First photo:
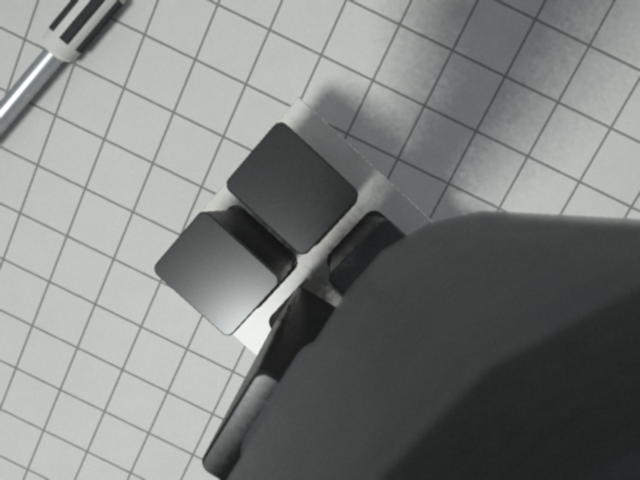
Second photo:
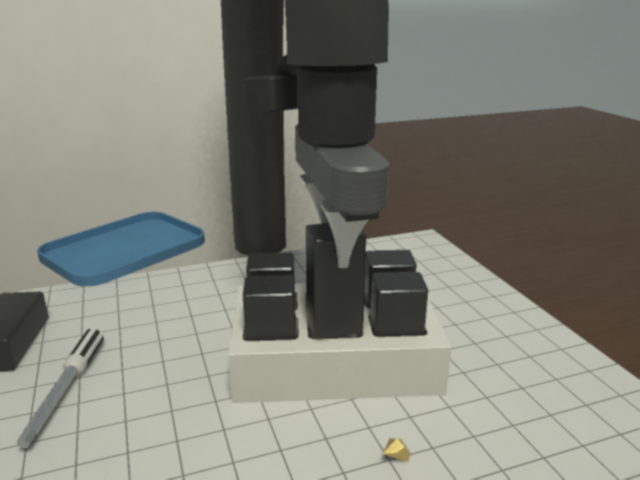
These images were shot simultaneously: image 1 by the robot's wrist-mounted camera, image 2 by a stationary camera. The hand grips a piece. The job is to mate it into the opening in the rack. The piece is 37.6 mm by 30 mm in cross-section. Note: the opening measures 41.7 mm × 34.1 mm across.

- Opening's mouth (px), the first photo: (321, 326)
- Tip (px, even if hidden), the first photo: (316, 331)
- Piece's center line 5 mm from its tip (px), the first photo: (316, 336)
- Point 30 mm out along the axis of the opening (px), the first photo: (317, 355)
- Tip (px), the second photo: (334, 325)
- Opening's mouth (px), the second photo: (334, 326)
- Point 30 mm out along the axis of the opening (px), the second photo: (334, 291)
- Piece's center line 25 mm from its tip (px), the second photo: (334, 296)
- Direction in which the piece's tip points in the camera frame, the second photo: [0.00, 0.91, 0.40]
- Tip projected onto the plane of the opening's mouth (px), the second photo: (334, 328)
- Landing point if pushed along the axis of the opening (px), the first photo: (317, 330)

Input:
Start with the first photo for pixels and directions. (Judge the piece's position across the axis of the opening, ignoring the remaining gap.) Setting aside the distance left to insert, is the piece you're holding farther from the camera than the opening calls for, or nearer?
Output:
Farther

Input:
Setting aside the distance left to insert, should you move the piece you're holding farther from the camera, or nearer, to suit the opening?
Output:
Nearer

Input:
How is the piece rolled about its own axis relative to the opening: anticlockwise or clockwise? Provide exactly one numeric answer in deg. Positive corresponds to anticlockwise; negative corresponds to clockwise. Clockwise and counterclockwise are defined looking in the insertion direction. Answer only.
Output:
11

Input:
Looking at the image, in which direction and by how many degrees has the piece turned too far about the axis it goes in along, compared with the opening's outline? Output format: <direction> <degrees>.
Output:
counterclockwise 11

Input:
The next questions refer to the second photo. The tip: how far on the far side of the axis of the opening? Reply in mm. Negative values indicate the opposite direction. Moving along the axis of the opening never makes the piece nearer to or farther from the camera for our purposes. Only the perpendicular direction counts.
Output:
-2.5

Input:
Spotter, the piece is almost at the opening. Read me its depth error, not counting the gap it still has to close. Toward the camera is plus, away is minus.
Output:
+2.5 mm

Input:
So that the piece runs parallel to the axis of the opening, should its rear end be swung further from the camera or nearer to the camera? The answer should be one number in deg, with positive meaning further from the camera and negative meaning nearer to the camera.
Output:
0
